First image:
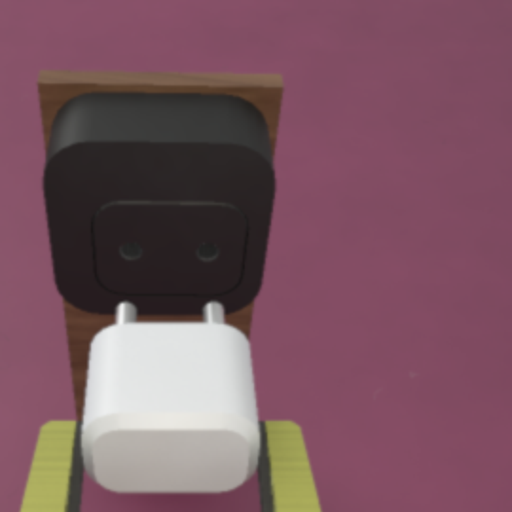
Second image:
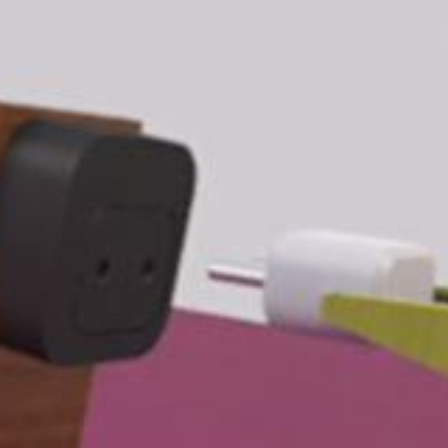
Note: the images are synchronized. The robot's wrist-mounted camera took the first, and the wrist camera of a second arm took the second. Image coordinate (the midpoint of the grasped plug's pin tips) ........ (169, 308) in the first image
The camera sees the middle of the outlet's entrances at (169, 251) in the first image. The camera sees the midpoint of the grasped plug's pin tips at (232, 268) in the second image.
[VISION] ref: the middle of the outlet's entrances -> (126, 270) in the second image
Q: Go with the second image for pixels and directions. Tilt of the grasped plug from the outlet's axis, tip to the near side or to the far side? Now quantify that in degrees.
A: Far side, 1°
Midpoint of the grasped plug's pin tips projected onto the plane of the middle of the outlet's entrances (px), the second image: (133, 239)
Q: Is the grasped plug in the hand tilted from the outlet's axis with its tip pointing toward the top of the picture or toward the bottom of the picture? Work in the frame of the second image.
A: Down
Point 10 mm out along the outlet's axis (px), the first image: (169, 279)
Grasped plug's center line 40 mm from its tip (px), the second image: (394, 295)
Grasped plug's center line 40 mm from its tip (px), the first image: (170, 448)
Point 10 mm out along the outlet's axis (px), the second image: (161, 280)
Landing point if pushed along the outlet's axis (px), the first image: (170, 228)
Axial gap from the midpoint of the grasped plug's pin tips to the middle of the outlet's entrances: 2.7 cm
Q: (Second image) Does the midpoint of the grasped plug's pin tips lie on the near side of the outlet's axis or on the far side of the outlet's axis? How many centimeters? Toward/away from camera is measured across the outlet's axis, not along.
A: Near side, 0.1 cm
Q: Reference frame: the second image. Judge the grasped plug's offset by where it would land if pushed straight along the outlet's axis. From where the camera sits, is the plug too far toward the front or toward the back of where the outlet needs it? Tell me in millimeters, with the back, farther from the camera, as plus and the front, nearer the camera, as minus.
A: -1 mm
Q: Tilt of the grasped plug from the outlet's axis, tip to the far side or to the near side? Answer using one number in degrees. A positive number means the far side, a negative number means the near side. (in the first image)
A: 6
